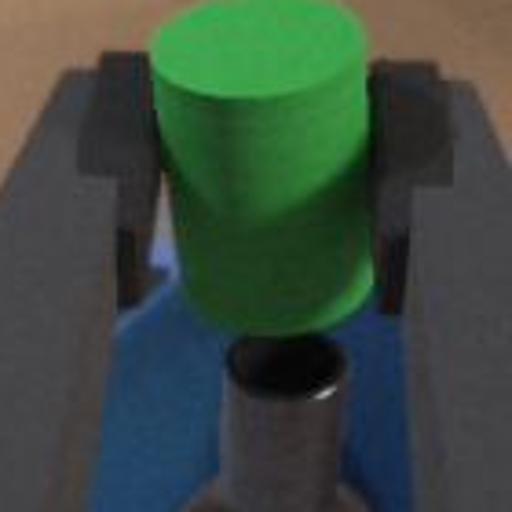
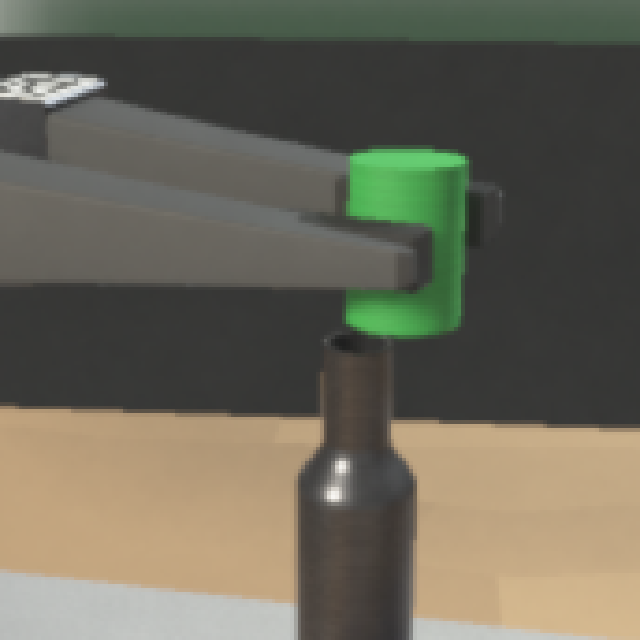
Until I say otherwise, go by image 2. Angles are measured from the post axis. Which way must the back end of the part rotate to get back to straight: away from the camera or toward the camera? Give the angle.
Toward the camera, 6°
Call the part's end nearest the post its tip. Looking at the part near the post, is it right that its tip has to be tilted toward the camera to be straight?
No
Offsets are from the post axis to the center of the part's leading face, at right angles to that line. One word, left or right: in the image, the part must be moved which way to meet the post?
left
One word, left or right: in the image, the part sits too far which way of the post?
right
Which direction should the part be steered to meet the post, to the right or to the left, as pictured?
It should be steered to the left.
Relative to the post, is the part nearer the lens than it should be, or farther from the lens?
Nearer
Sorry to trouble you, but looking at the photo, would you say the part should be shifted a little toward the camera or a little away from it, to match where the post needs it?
away
